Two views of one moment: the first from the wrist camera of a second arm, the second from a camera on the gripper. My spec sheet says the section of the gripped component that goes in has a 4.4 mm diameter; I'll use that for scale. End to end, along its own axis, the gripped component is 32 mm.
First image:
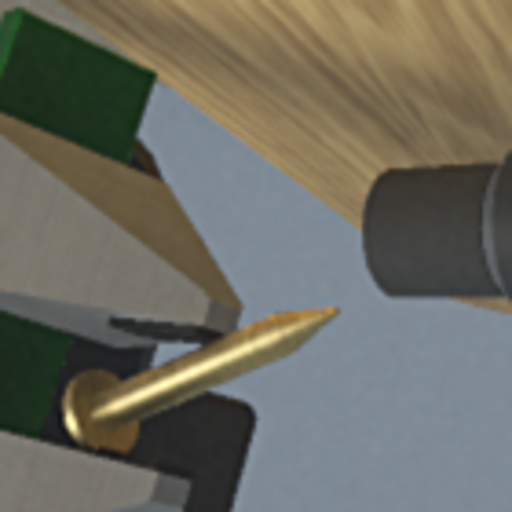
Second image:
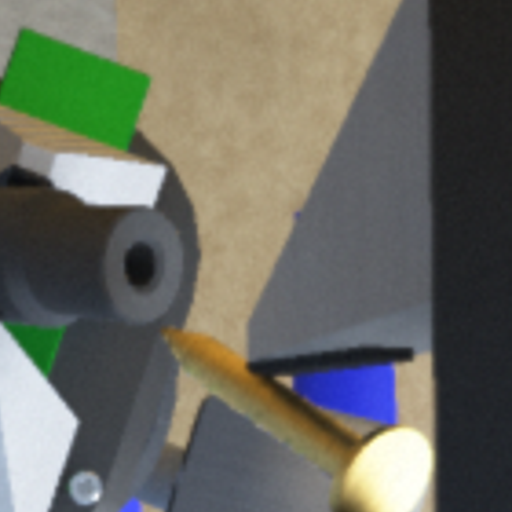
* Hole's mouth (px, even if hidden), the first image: (391, 233)
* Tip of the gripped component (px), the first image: (337, 310)
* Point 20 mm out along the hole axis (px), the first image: (215, 240)
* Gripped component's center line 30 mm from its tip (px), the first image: (113, 408)
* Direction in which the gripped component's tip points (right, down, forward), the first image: [0.82, -0.37, -0.43]
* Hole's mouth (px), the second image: (144, 265)
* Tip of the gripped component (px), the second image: (162, 329)
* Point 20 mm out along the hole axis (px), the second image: (298, 276)
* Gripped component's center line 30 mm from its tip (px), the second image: (366, 471)
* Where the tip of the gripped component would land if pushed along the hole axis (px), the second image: (111, 323)
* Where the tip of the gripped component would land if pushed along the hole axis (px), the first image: (402, 309)

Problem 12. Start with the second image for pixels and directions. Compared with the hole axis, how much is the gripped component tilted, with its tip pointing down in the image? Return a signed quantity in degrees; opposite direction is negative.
-18

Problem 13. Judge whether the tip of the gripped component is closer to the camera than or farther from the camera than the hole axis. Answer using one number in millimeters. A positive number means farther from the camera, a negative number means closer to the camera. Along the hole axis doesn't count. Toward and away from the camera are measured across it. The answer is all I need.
-3.9

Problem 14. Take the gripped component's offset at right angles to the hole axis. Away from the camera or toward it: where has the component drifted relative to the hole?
Toward it

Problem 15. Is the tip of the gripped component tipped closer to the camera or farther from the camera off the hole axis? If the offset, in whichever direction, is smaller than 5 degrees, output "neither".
Farther
